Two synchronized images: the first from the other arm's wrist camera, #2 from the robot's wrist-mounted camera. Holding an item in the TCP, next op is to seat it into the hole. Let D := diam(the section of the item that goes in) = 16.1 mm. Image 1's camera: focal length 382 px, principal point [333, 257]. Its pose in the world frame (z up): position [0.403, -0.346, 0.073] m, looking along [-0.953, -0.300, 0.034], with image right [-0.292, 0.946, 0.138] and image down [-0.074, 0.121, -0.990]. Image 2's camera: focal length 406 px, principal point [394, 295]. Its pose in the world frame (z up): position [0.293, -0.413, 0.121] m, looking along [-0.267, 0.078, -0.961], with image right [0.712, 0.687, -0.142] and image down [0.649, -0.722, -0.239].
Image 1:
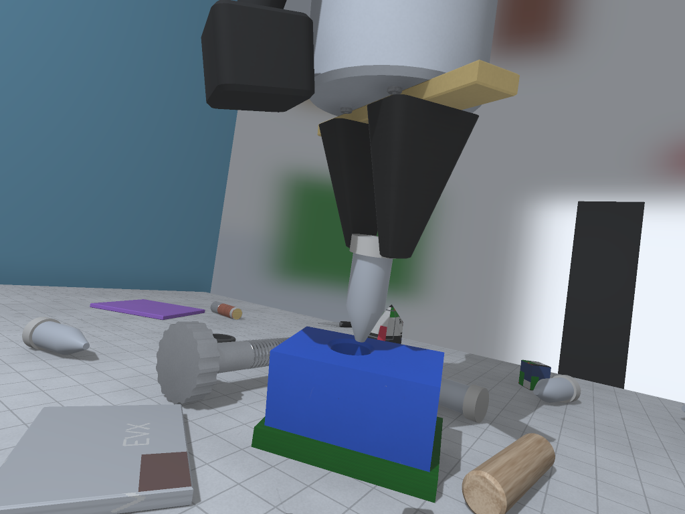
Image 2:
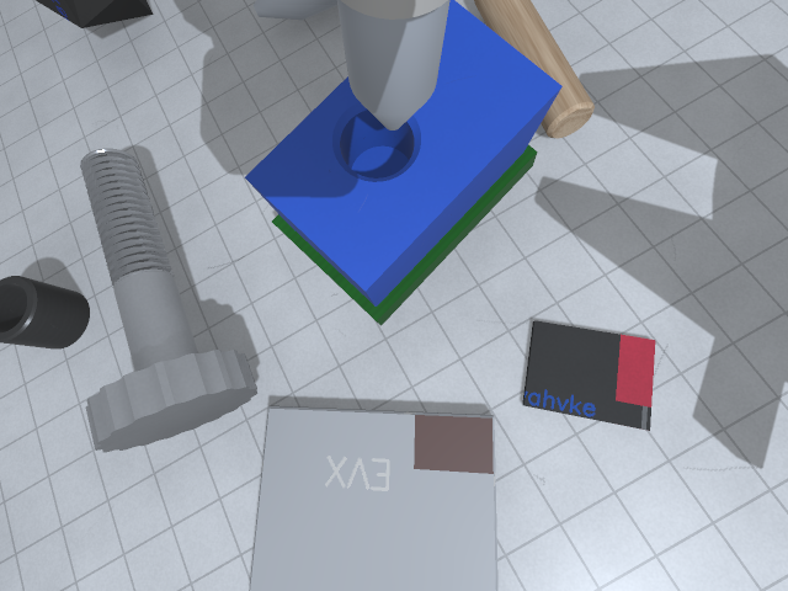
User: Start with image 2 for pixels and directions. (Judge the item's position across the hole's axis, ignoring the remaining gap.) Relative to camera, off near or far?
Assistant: Far

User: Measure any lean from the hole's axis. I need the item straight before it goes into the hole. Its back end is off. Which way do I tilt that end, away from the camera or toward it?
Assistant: Toward the camera.

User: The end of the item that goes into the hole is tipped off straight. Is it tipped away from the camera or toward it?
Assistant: toward

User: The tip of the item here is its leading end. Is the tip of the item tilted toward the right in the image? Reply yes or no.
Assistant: no

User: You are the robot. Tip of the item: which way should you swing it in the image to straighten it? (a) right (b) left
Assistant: a

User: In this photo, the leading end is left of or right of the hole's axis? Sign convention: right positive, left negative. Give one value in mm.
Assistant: +3.9

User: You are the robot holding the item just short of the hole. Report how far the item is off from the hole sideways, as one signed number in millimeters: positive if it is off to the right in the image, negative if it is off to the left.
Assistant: +3.9 mm
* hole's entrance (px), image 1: [351, 346]
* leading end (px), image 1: [360, 340]
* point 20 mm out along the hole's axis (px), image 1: [355, 300]
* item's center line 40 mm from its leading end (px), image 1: [374, 245]
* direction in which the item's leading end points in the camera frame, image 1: [-0.14, 0.98, 0.13]
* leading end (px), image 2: [392, 122]
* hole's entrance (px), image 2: [376, 139]
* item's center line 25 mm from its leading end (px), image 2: [393, 27]
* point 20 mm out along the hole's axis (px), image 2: [368, 80]
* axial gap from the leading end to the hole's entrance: 3.8 mm
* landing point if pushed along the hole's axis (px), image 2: [393, 131]
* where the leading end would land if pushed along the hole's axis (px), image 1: [359, 349]
